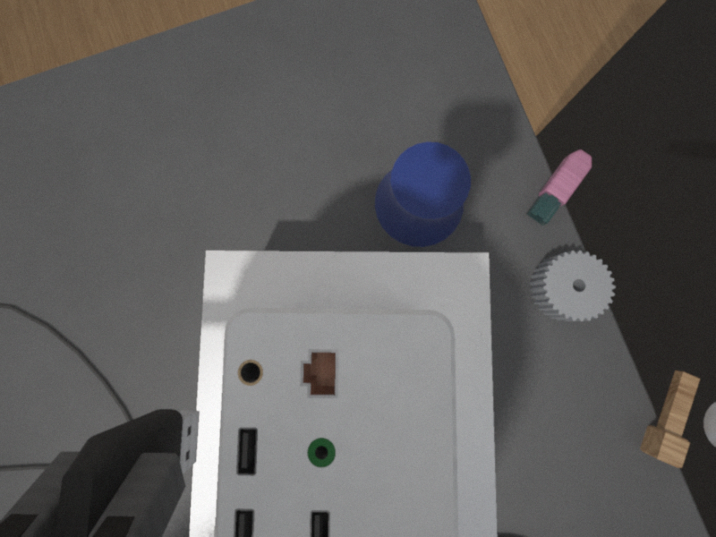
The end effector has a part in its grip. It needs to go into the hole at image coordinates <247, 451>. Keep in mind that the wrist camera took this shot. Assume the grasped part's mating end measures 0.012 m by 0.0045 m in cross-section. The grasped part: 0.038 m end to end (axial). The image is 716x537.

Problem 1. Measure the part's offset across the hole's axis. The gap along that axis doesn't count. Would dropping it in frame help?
Yes
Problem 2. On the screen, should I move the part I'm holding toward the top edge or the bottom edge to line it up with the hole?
bottom
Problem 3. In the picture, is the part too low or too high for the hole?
It's too high in the picture.
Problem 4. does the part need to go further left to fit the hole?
no
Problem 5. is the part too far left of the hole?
yes
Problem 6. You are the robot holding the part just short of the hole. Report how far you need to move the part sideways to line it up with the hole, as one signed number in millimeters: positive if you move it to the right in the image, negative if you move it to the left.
+8.5 mm
